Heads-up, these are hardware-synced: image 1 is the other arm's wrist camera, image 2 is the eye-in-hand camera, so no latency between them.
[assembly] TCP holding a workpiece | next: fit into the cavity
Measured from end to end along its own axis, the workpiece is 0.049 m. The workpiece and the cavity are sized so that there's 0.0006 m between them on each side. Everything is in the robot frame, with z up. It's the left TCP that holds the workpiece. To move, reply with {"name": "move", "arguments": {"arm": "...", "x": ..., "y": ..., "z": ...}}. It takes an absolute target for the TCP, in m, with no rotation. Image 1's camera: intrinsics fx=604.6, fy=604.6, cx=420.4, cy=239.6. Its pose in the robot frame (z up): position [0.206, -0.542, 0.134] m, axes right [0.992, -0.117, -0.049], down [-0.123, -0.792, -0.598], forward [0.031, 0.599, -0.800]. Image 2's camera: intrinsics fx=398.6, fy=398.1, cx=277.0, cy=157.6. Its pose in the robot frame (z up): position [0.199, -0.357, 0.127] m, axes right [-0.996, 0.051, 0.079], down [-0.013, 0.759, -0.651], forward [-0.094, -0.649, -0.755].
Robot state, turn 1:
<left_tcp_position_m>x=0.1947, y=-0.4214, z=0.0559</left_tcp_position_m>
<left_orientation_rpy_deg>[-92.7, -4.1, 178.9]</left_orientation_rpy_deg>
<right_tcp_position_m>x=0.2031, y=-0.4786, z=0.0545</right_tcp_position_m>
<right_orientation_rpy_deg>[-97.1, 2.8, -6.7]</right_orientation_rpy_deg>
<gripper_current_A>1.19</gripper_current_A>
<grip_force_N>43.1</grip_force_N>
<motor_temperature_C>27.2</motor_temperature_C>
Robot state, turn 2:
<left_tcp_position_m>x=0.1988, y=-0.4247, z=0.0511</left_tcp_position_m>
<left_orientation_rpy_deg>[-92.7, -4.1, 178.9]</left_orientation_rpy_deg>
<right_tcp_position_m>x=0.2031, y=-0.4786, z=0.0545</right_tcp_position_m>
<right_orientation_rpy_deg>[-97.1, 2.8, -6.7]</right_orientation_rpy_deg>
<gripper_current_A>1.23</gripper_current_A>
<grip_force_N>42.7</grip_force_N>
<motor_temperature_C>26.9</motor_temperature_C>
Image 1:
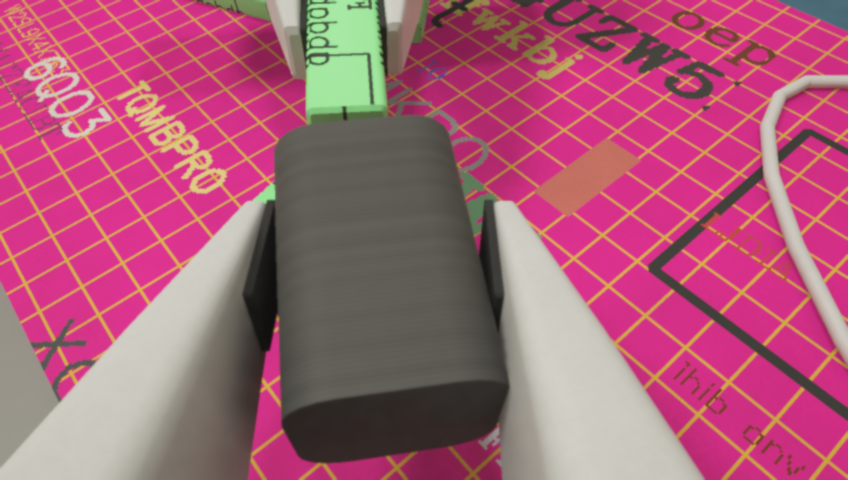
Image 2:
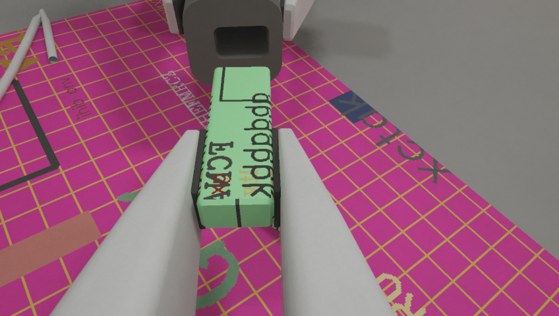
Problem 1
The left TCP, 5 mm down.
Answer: {"name": "move", "arguments": {"arm": "left", "x": 0.1988, "y": -0.4247, "z": 0.0461}}

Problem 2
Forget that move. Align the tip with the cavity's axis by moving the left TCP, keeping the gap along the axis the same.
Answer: {"name": "move", "arguments": {"arm": "left", "x": 0.1987, "y": -0.4249, "z": 0.0544}}
